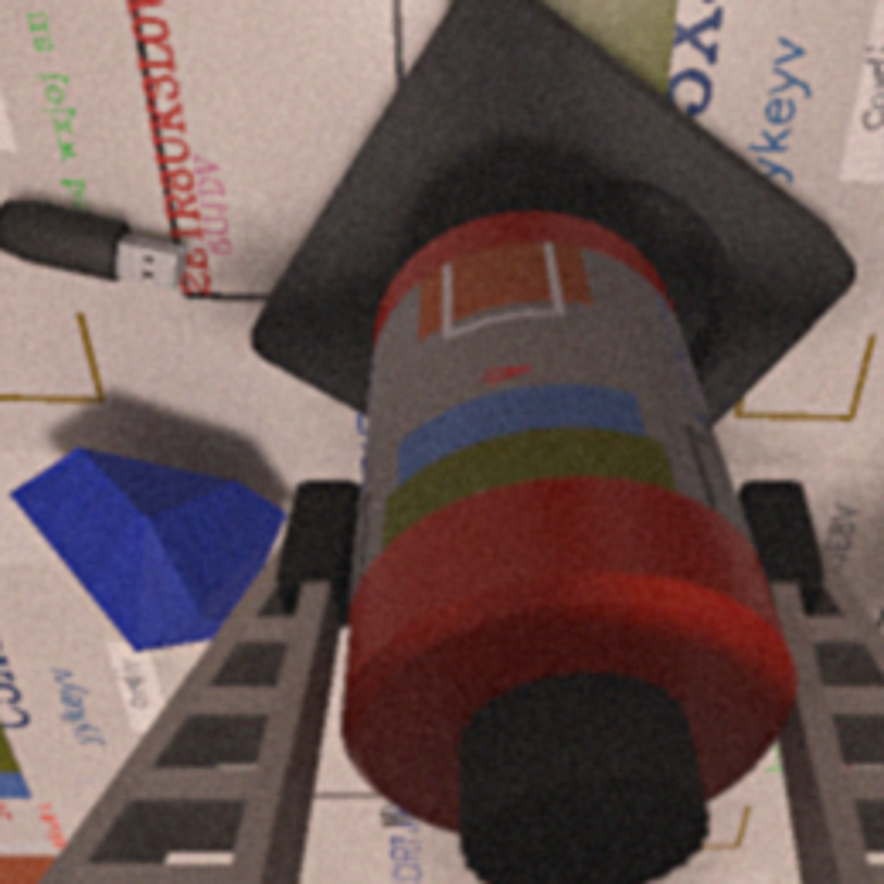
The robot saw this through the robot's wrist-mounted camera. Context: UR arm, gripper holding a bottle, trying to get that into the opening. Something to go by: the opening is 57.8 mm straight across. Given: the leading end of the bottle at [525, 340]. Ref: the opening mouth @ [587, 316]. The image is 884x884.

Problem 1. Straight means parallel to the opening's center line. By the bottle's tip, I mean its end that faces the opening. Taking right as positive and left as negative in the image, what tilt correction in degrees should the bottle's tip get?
3°
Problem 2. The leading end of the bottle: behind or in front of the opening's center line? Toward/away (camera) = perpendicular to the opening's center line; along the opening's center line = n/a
In front
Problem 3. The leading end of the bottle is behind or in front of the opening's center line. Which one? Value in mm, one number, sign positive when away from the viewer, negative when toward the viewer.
-10.8
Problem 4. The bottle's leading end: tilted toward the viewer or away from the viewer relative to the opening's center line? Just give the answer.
Toward
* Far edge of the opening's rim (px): [593, 430]
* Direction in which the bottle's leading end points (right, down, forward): [-0.09, -0.63, 0.77]
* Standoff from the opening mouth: 27.8 mm
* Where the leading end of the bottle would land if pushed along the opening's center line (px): [524, 273]
